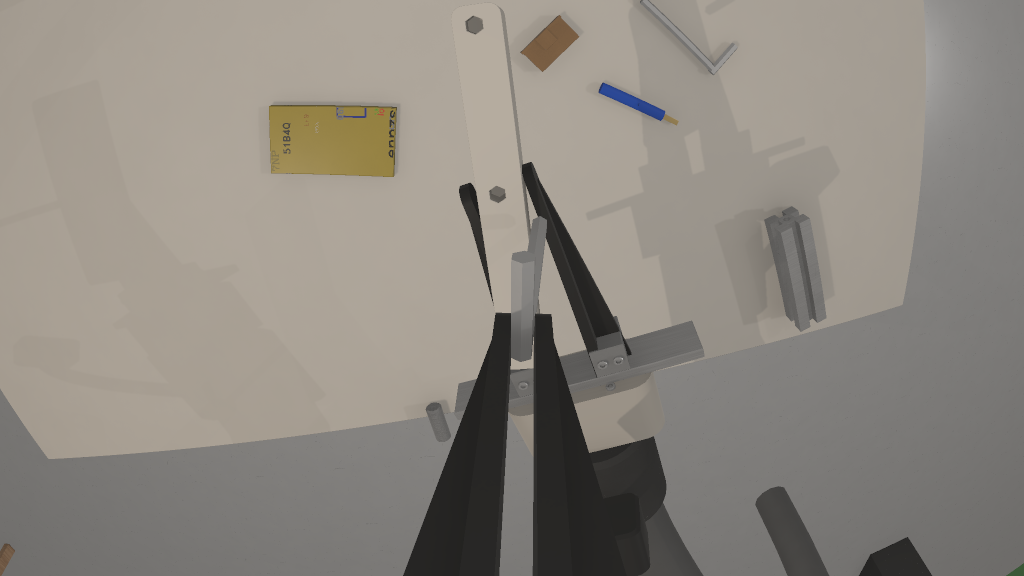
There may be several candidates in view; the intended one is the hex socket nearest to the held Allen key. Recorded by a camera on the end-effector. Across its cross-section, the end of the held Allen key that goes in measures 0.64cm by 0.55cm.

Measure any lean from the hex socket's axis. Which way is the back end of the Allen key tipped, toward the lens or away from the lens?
Away from the lens

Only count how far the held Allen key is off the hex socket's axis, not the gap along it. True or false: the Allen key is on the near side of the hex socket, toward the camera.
False

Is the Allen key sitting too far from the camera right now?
Yes

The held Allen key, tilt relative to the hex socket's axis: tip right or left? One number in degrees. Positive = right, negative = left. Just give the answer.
3.9
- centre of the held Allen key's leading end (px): [539, 223]
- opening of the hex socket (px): [497, 194]
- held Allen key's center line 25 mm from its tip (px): [535, 253]
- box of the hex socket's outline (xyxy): [489, 186, 505, 202]
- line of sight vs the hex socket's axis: 18.2°
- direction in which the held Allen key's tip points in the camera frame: [0.11, -0.53, 0.84]
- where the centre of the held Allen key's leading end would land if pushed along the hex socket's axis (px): [539, 219]
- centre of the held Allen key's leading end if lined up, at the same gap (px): [496, 197]
